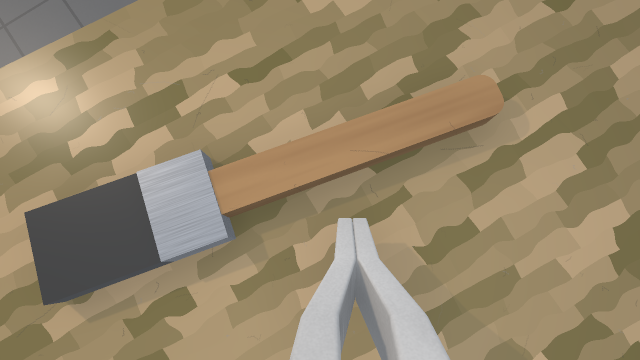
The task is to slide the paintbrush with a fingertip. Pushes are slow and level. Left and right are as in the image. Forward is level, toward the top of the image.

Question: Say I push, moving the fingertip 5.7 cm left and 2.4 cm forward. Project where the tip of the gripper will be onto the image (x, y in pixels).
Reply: (206, 177)

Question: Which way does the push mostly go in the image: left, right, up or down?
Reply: left

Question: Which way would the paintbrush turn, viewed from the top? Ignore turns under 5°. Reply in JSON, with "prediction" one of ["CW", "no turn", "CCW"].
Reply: {"prediction": "no turn"}
